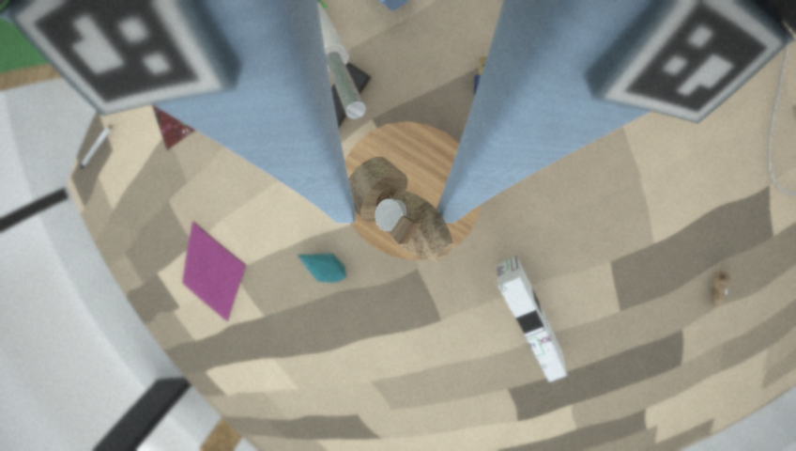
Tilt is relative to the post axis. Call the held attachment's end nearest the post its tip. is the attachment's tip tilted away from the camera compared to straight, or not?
no
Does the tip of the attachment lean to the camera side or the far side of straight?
It leans to the camera side, by 8°.
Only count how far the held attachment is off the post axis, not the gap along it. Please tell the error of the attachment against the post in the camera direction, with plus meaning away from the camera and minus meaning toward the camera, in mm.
+2.8 mm
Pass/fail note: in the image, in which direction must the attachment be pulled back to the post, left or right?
Right
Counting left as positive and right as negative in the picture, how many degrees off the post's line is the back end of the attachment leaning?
-22°
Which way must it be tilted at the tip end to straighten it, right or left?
right
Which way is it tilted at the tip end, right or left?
left
